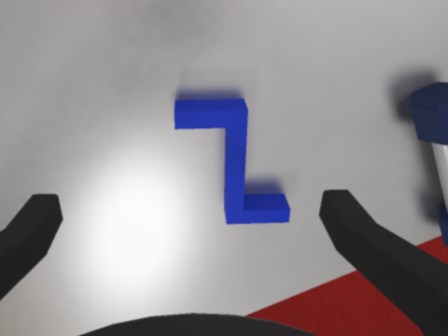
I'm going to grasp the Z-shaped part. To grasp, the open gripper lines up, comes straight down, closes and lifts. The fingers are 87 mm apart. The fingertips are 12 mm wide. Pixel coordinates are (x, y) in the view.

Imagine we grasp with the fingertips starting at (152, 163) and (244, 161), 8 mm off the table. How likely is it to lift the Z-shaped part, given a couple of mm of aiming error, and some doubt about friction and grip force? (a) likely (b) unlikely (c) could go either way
c
